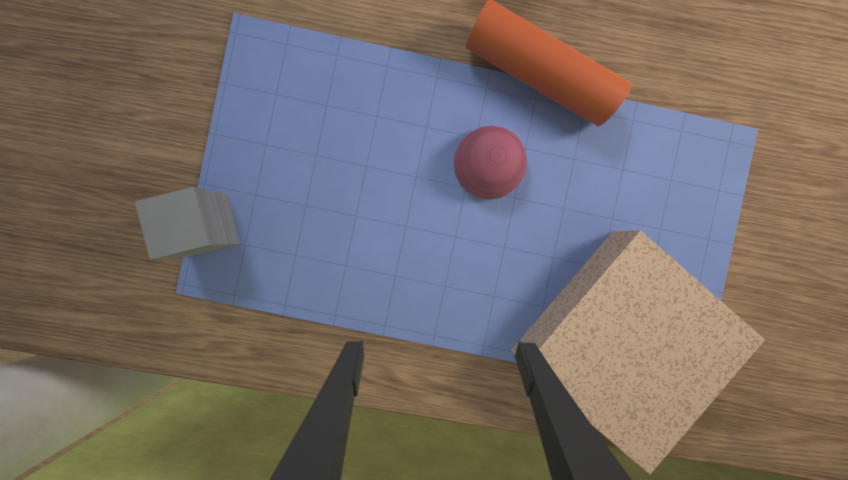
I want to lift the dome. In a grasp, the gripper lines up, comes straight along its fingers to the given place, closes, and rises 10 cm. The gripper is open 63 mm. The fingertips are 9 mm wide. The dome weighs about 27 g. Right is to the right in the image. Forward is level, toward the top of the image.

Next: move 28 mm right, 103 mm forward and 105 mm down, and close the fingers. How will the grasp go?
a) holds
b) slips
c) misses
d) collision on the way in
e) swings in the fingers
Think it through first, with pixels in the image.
Open fingertips: [425, 158] and [512, 159]
Their height above the table: 17 mm
Way in: a finger hits the dome at [514, 169].
Answer: d

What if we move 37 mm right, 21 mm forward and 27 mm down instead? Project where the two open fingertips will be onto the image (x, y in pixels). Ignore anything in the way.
[446, 287] and [573, 288]

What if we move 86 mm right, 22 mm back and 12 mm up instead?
[585, 414] and [747, 415]

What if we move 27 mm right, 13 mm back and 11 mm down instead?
[427, 368] and [567, 369]

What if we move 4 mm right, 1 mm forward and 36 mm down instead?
[382, 322] and [503, 323]

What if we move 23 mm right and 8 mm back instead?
[419, 366] and [570, 367]

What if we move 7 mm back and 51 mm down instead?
[378, 330] and [489, 331]

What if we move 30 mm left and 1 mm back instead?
[291, 350] and [444, 351]

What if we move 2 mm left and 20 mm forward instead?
[358, 300] and [511, 301]
